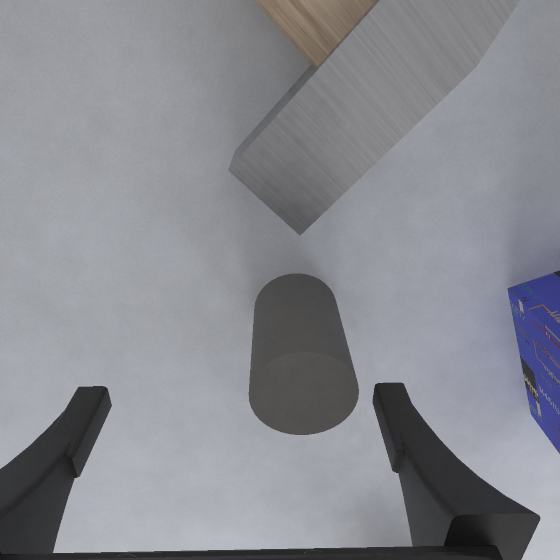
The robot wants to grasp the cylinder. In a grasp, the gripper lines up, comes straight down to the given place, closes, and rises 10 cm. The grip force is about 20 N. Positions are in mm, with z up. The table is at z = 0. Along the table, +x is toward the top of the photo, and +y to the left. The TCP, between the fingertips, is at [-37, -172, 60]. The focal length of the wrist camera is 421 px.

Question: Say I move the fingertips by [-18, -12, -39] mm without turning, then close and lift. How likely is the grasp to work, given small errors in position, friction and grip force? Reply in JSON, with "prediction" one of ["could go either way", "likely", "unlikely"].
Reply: {"prediction": "could go either way"}
